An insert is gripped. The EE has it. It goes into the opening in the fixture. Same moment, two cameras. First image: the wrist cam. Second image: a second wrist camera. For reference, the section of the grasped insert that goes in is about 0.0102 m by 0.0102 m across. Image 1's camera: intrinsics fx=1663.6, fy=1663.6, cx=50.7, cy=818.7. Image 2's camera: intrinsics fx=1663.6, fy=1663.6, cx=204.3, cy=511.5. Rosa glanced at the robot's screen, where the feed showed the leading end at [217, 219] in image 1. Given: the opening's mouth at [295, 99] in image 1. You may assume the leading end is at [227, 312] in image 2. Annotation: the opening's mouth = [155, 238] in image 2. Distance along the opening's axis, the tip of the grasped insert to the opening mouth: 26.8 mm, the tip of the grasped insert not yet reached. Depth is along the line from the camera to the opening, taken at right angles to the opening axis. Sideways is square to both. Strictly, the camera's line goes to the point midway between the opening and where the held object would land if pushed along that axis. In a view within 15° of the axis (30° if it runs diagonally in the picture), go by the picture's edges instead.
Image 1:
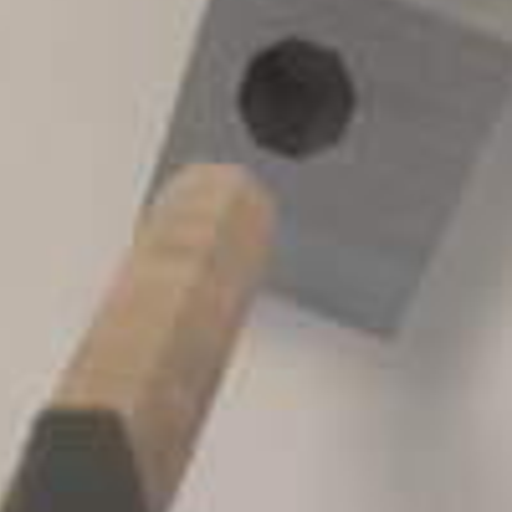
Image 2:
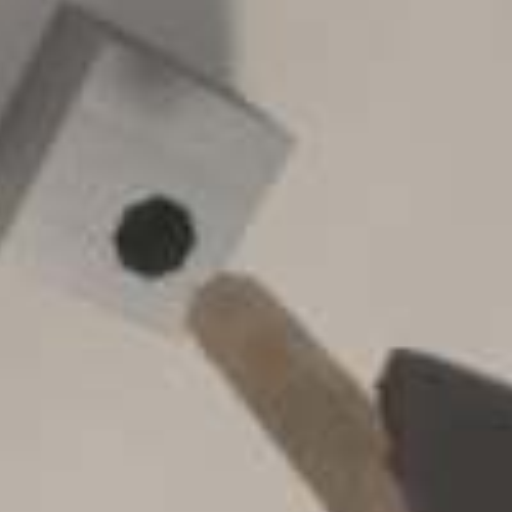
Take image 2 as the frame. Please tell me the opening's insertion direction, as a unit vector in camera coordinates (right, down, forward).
[-0.28, -0.46, 0.84]

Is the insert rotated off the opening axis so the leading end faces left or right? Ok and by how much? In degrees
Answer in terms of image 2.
0°

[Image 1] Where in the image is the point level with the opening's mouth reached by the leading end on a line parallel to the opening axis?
[277, 97]

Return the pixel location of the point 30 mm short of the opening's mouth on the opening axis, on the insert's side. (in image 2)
[221, 320]

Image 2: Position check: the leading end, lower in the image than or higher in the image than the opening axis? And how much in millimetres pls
Lower, 1 mm

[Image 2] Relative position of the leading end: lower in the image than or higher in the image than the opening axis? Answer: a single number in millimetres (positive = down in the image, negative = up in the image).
1

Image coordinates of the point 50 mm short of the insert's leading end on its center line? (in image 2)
[383, 494]

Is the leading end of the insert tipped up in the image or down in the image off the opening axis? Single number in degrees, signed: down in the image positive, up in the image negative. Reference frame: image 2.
1

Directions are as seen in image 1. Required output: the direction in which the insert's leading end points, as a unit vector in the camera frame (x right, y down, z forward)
[0.27, -0.70, 0.66]

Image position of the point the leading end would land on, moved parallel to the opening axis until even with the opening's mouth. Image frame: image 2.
[167, 240]

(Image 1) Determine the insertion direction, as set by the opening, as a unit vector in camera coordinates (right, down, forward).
[0.28, -0.68, 0.68]
